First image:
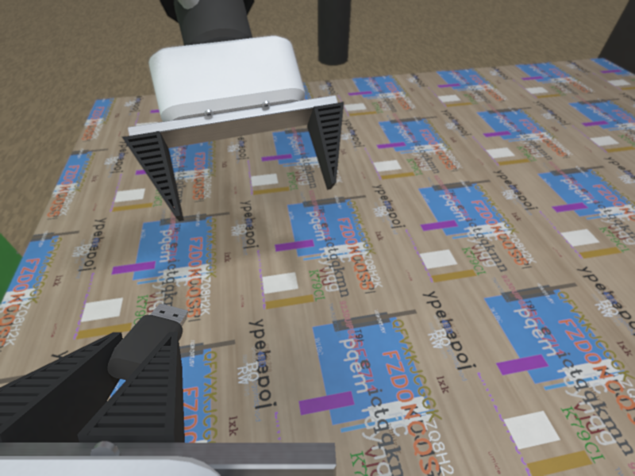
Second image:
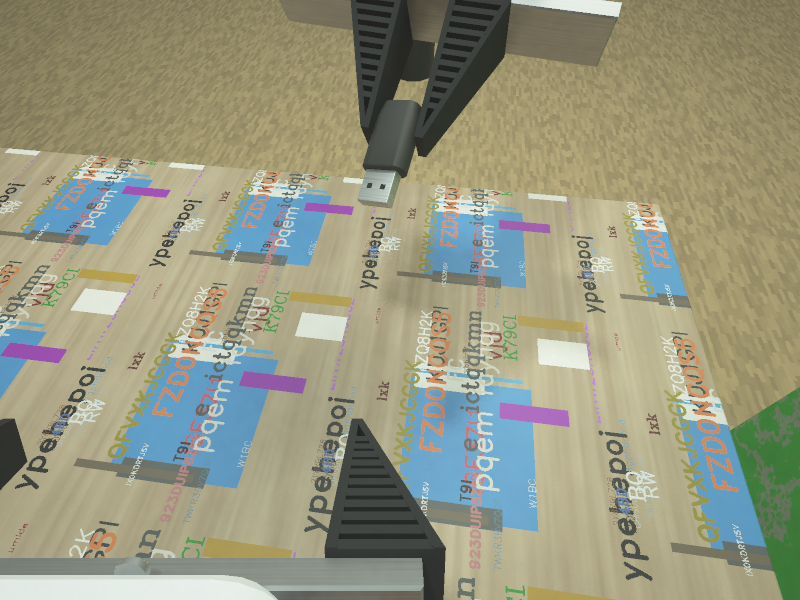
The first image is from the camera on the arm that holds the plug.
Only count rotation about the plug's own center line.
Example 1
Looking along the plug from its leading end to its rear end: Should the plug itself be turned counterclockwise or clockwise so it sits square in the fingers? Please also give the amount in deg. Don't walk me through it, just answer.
Clockwise, 17°
